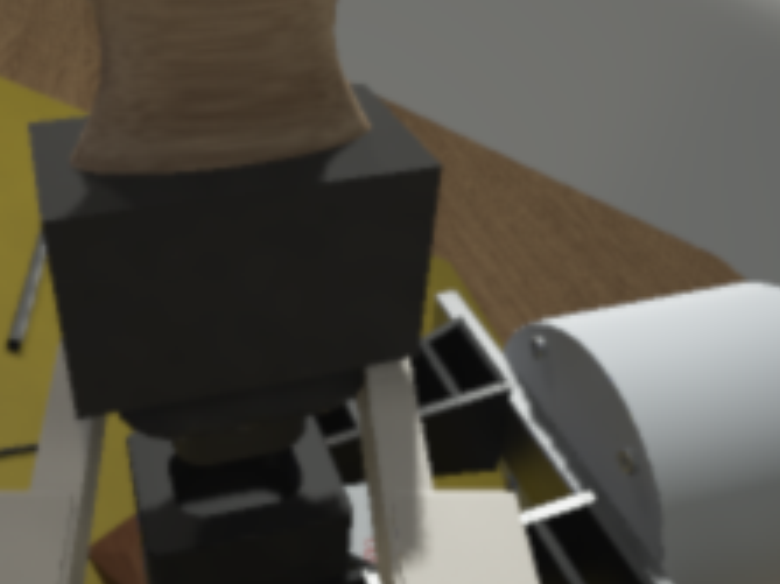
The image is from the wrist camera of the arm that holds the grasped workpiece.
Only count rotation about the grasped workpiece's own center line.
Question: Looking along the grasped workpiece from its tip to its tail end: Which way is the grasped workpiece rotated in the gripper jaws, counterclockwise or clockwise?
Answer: clockwise
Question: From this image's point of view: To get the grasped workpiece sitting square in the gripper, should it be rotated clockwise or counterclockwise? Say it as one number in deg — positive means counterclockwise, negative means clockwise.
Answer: -13.8
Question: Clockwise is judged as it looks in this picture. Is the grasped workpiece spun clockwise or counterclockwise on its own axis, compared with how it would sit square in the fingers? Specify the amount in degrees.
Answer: counterclockwise, 13.8°
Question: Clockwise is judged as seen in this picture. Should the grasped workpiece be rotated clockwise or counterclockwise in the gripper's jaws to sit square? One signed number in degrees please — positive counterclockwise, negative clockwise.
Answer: -13.8
